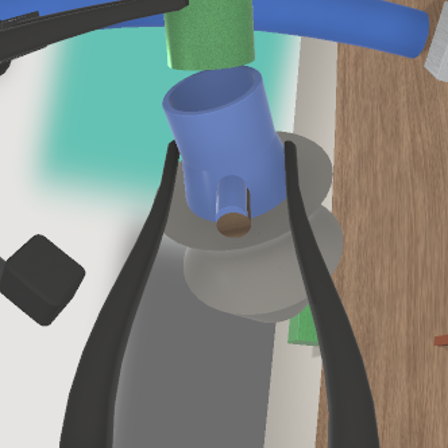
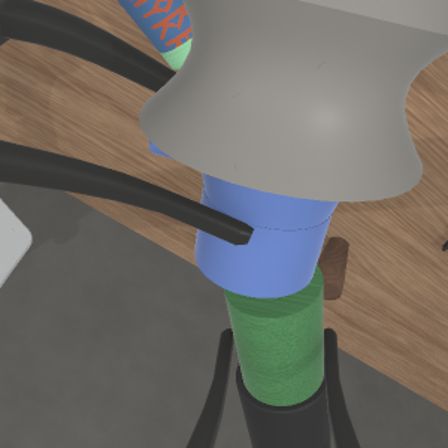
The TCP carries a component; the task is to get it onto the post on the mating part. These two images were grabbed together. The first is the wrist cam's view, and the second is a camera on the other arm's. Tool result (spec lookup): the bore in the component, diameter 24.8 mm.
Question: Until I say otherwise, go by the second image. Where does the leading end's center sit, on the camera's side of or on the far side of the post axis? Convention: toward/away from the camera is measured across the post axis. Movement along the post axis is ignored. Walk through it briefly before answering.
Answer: The second image: leading end at [254, 258], post at [273, 281]
The first image: leading end at [211, 88], post at [211, 61]
Let g be the gap along the axis, d the offset away from the second image's camera, and s the offset to the right in the second image
s ≈ -3.7 mm
In the second image it looks 5.7 mm out along the axis: 0.72 g + 0.69 d + 0.01 s = 5.7
In the first image it looks -0.7 mm across the axis (right is positive): 0.87 d + 0.49 s = -0.7
Solving: g = 6.7 mm, d = 1.3 mm
Final answer: Far side
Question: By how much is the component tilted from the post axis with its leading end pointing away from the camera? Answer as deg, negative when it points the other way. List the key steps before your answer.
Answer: If it were straight, the component would be seen about 49° from end-on
It's seen about 54° from end-on
Its back end leans 54 - 49 = 5° away from the camera, so its leading end points towards the camera
Final answer: -5
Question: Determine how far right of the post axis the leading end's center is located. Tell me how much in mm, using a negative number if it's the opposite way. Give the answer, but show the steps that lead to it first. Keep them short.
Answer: Leading end at [254, 258], post at [273, 281]
Gap along the axis ≈ 6.7 mm
Pushed straight on, it lands at [257, 279]
Its miss has a component of 15.2 px left
Scale that way ≈ 4.11 px/mm
Offset = 15.2 / 4.11 = 3.7 mm
Final answer: -3.7
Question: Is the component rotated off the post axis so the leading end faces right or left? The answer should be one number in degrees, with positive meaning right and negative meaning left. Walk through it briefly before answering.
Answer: Leading end at [254, 258]
50 mm back along its center line: [303, 52]
If it were straight, that would be at [229, 56]
The difference has a component of 74.6 px right
At about 5.48 px/mm, that's 74.6 / 5.48 = 13.6 mm
Its back end leans asin(13.6 / 50) = 16° that way, so its leading end points left
Final answer: -16
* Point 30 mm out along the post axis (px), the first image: [219, 160]
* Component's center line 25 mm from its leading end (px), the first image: [233, 160]
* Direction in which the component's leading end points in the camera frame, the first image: [-0.20, -0.77, -0.60]
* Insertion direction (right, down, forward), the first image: [-0.04, -0.91, -0.42]
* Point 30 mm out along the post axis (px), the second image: [262, 177]
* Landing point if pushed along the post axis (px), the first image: [209, 64]
